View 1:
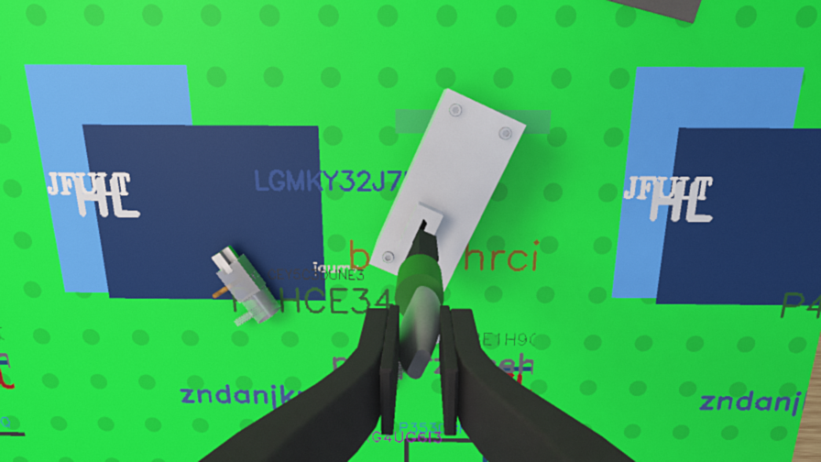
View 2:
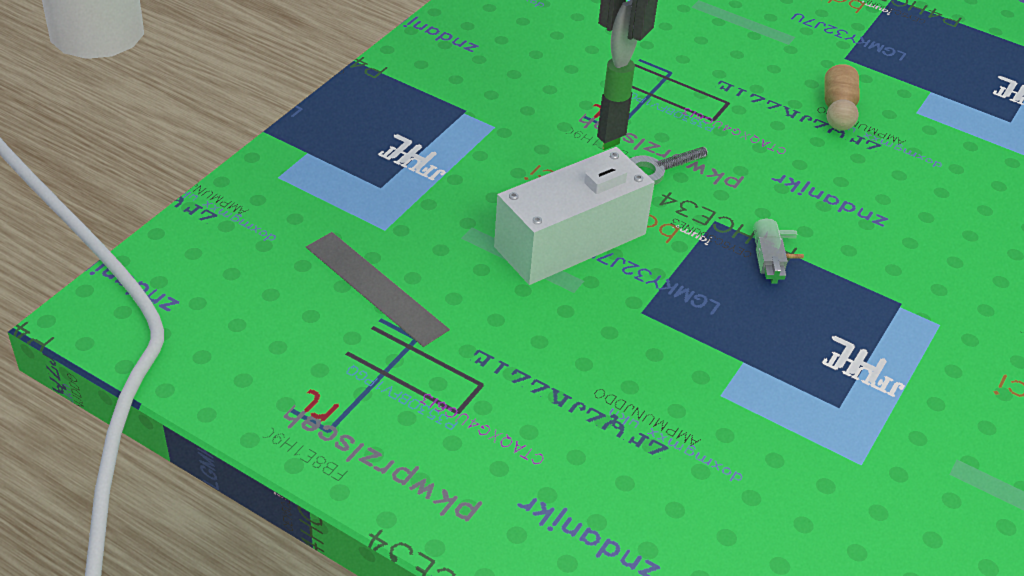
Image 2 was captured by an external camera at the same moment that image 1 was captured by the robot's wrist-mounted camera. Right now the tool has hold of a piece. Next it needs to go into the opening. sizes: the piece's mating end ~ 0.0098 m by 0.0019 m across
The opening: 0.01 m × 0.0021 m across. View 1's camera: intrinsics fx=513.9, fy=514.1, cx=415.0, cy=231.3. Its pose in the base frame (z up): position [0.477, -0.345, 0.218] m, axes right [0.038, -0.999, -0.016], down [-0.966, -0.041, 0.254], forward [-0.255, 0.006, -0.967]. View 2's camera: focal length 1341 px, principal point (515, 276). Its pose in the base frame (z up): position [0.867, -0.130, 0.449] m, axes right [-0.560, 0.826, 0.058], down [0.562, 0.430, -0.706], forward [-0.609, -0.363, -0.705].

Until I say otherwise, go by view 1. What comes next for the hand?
It's lined up and straight, so guide it straight in.
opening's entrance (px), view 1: (420, 232)
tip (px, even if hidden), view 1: (419, 244)
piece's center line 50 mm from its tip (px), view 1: (419, 304)
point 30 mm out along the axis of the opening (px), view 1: (419, 257)
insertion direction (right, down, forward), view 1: [0.02, -0.25, 0.97]
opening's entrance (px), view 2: (606, 172)
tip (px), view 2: (610, 146)
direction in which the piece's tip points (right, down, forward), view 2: [-0.05, 0.71, 0.70]
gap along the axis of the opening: 1.59 cm
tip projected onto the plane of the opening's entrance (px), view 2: (606, 172)
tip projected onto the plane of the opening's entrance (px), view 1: (420, 232)
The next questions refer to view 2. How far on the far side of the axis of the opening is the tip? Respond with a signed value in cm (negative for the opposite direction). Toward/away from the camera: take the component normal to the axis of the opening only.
0.00
